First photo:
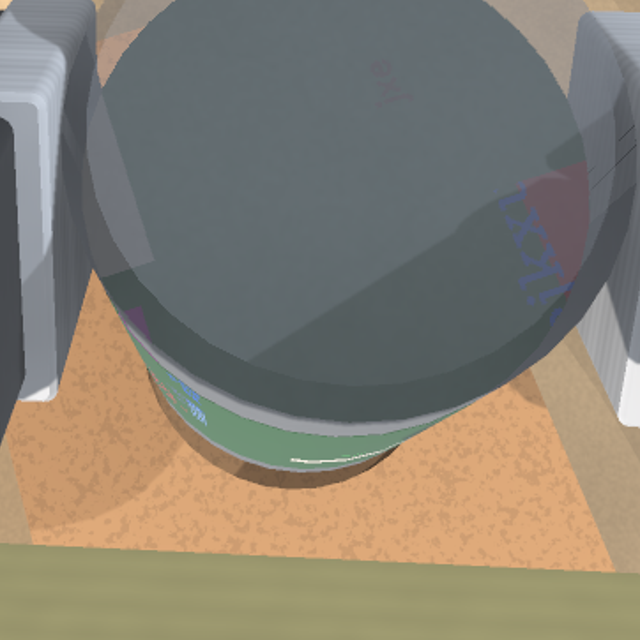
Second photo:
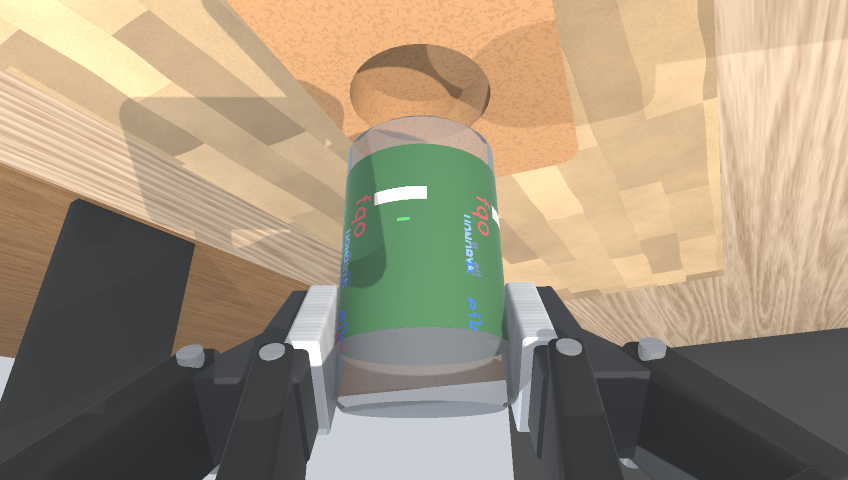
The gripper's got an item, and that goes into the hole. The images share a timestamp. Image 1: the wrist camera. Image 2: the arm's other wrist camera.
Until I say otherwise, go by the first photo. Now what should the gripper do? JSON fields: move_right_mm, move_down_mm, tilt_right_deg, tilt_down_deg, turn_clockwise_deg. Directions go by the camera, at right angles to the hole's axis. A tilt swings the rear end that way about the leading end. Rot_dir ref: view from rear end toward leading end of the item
{"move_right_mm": 0.0, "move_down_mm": 0.2, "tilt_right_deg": 0, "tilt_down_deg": 0, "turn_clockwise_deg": 0}

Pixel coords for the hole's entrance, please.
[291, 332]

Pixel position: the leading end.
[299, 302]

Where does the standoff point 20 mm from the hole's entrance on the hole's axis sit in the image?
[299, 305]

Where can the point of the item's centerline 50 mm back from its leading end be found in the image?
[330, 185]

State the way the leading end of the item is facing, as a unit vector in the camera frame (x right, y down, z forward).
[0.02, 0.35, 0.93]

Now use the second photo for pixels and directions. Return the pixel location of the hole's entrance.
[420, 98]

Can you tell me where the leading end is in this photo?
[420, 157]

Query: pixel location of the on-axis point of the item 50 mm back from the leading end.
[422, 337]

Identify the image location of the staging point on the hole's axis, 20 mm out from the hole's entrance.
[420, 155]

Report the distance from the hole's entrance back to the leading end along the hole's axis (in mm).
21 mm

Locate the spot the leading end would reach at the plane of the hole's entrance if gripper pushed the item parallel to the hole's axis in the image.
[420, 99]

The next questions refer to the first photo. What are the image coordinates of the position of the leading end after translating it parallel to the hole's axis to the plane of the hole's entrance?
[291, 330]
